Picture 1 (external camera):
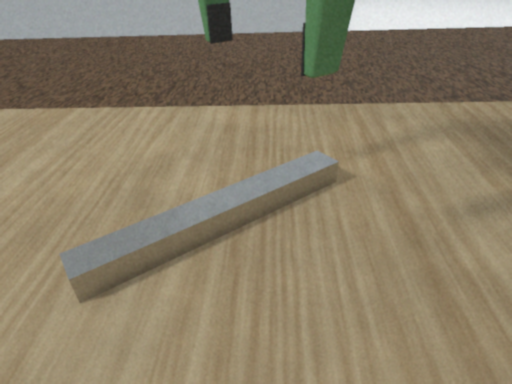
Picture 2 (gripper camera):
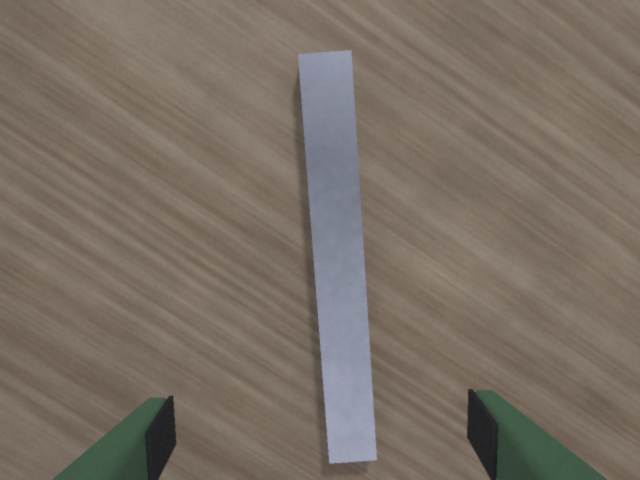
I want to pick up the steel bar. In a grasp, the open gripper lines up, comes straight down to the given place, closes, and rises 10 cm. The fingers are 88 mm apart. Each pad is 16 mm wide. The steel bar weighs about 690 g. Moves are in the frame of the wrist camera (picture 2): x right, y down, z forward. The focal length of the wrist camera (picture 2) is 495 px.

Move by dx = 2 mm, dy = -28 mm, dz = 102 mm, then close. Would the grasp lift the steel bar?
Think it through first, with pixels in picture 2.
Open fingertips: (238, 291) and (412, 288)
Their height above the table: 5 mm
Way in: clear.
The fingers overlap it by 14 mm from their tips.
Width at the pads: 23 mm
Once gripped, the pads press on it head-on.
Weight: about 690 g
Center of mass: (338, 265), 14 mm horizontally from the middle of where it's gripped
The pads can hold that.
Answer: Yes

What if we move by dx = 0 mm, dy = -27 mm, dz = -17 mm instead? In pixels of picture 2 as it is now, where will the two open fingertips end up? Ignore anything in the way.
(156, 343) and (485, 336)

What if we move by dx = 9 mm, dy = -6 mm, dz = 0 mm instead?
(206, 400) and (498, 394)

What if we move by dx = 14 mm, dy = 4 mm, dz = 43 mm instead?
(244, 388) and (471, 383)

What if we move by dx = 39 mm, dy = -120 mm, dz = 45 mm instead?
(309, 70) and (533, 66)

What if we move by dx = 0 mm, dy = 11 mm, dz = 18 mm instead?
(191, 431) and (451, 425)

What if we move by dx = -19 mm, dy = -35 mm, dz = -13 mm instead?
(91, 307) and (411, 300)

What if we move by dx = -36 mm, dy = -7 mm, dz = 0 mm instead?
(55, 396) and (347, 389)
